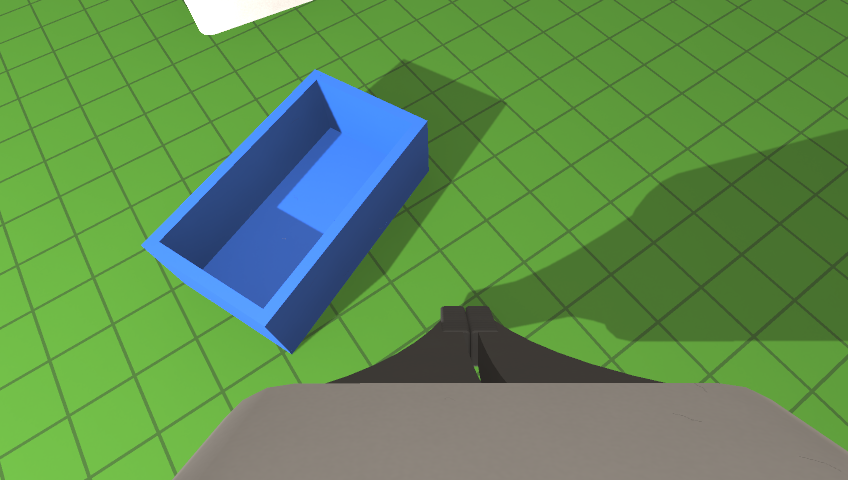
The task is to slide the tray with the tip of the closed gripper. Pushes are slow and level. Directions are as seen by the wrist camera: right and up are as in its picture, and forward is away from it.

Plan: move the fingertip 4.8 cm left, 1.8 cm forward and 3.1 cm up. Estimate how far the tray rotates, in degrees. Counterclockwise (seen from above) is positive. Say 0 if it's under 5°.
0
